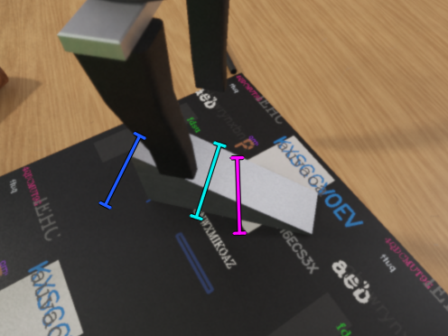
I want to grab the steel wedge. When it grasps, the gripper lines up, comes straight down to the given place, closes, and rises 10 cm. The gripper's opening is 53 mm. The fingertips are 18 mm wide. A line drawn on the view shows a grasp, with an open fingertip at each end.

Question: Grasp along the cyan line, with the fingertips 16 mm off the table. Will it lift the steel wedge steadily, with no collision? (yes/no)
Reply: yes
